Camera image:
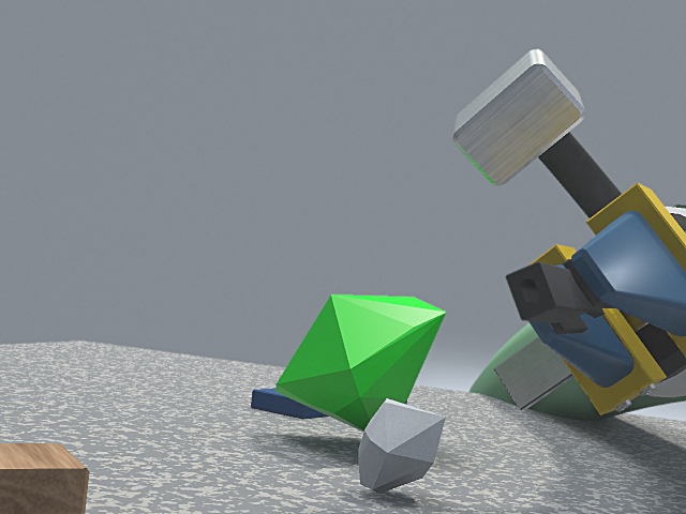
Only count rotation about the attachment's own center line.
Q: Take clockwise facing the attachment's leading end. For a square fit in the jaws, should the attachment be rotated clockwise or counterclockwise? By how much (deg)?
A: Counterclockwise, 14°
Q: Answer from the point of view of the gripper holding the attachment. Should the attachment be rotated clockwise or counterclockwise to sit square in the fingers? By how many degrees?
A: Clockwise, 14°
